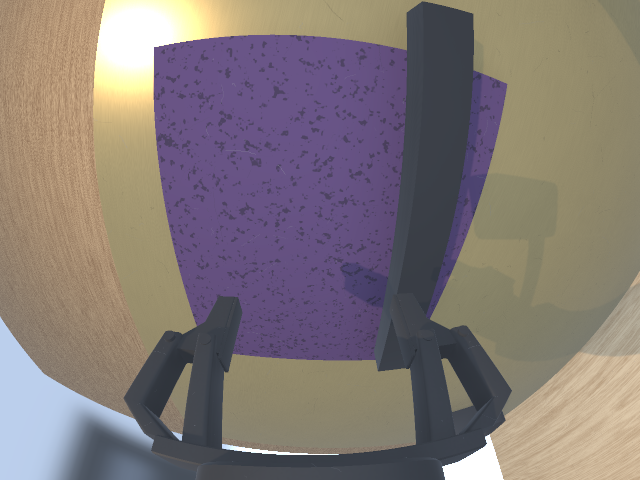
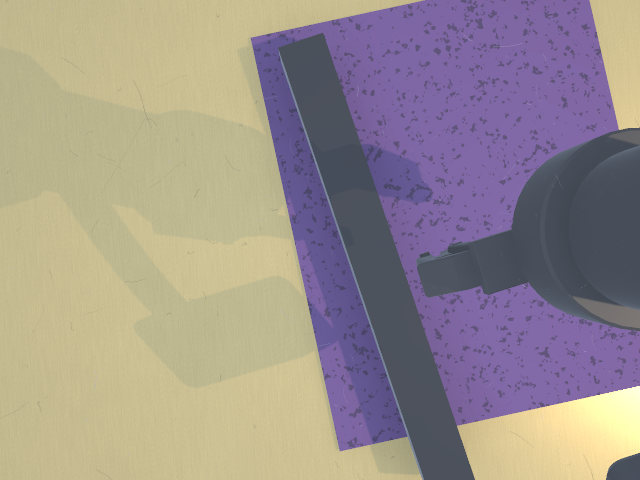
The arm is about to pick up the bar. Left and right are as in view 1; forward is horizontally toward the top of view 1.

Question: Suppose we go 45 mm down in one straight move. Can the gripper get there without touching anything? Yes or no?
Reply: Yes
